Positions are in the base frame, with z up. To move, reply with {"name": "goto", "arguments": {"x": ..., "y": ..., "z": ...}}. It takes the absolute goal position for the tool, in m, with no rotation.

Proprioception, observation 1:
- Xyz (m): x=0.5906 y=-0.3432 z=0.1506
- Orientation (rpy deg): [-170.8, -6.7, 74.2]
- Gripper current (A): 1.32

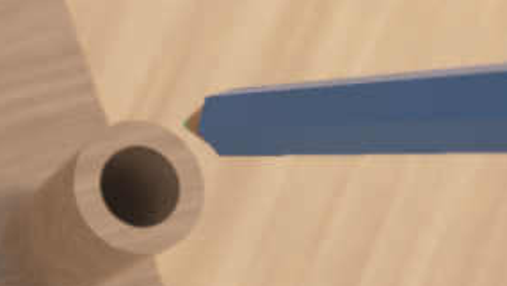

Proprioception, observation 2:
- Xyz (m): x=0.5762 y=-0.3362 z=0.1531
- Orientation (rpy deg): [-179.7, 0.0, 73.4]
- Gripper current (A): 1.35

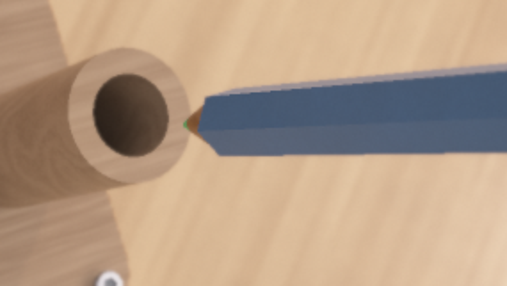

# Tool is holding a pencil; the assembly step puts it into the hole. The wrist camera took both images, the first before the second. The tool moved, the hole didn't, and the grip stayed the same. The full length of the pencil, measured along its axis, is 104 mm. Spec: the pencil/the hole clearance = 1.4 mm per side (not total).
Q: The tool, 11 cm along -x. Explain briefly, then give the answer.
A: Now at x=0.5762 y=-0.3362 z=0.1531
Move by x=-0.1100 y=0.0000 z=0.0000
x: 0.5762 - 0.1100 = 0.4662
y: -0.3362 + 0.0000 = -0.3362
z: 0.1531 + 0.0000 = 0.1531
=> {"name": "goto", "arguments": {"x": 0.4662, "y": -0.3362, "z": 0.1531}}
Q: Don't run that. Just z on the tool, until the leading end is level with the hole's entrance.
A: {"name": "goto", "arguments": {"x": 0.5762, "y": -0.3362, "z": 0.1385}}
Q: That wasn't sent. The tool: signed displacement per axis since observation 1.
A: x=-0.0144 y=0.0070 z=0.0025
